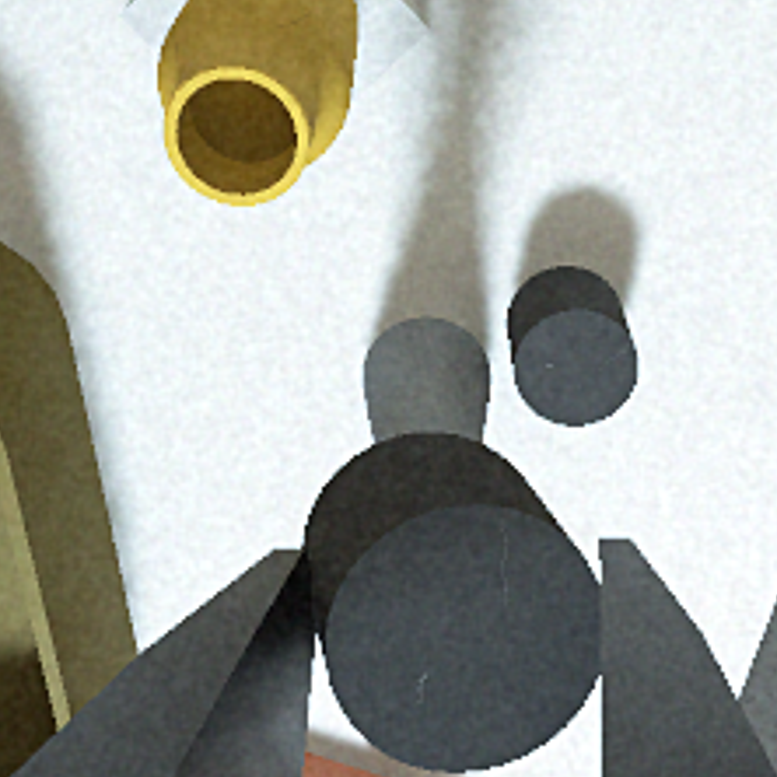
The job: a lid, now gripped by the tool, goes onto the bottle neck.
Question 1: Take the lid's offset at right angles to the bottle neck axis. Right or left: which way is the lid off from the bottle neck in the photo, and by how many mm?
Right, 25 mm
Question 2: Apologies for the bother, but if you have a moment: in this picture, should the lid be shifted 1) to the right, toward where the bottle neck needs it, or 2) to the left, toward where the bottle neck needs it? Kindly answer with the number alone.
2
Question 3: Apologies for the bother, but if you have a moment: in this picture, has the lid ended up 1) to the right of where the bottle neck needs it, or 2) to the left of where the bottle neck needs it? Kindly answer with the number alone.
1
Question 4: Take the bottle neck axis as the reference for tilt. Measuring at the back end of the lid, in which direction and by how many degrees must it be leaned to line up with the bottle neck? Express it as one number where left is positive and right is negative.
+6°
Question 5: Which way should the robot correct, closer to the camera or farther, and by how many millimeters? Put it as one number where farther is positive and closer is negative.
-13 mm
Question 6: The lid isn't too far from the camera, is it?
Yes, it is.
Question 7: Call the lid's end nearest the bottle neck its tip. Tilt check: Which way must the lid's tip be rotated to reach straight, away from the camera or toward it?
The tip must be rotated 12° toward the camera.
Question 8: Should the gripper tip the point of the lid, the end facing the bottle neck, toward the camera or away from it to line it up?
Toward the camera
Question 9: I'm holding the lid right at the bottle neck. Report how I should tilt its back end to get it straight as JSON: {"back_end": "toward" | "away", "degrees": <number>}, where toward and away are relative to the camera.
{"back_end": "away", "degrees": 12}
